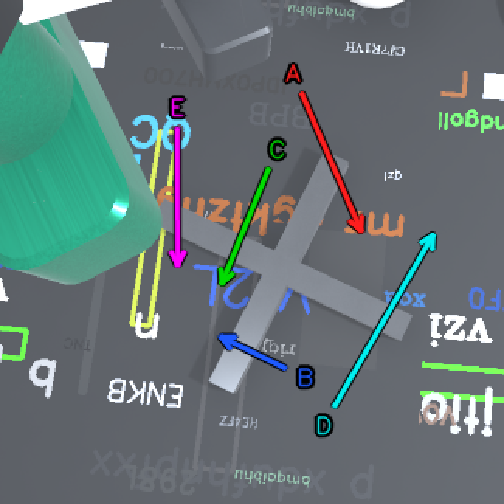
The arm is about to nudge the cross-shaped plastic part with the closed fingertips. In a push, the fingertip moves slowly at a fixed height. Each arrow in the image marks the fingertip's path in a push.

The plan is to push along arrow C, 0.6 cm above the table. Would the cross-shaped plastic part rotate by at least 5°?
Yes.
